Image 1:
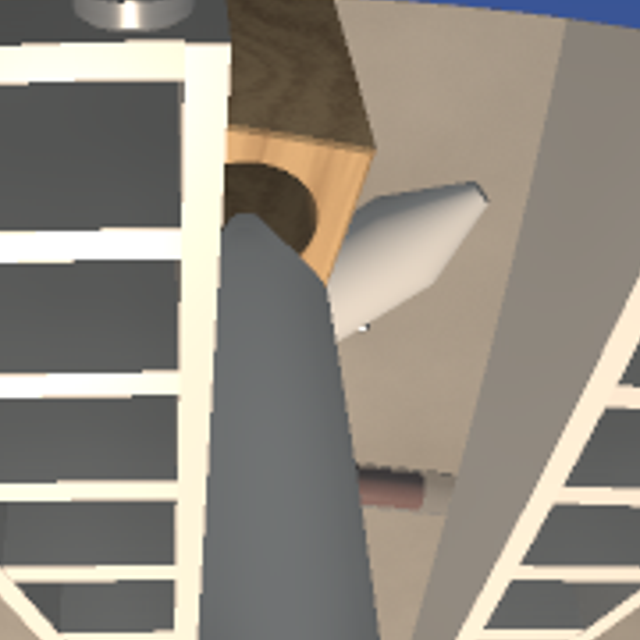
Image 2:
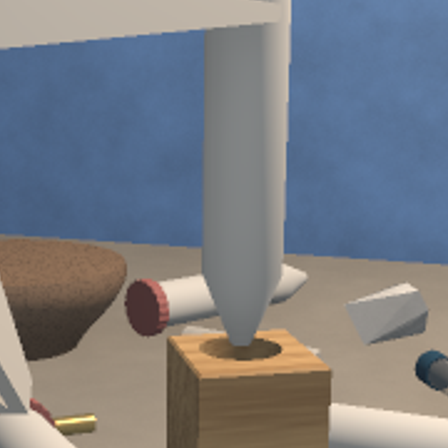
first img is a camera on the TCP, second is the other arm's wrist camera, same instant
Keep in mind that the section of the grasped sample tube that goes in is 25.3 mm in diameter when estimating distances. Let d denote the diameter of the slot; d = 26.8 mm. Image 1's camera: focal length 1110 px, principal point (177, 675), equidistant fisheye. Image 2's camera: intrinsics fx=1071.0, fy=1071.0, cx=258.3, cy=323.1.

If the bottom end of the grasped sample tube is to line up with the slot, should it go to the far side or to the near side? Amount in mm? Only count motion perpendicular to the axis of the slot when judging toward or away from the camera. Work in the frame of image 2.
0.0 mm
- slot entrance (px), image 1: (244, 221)
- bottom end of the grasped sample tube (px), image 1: (244, 226)
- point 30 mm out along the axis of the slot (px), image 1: (255, 332)
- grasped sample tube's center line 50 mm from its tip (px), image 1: (264, 429)
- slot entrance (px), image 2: (240, 348)
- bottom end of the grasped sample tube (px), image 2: (240, 343)
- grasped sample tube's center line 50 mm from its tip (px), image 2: (244, 186)
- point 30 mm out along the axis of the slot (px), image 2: (242, 255)
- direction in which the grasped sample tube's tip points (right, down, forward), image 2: [-0.03, 0.97, 0.26]
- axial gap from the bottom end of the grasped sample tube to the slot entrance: 1.5 mm
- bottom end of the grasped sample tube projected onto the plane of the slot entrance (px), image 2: (240, 348)
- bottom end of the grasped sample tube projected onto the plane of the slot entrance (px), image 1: (244, 221)
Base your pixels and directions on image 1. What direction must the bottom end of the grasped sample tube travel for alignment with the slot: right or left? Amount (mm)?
0.0 mm
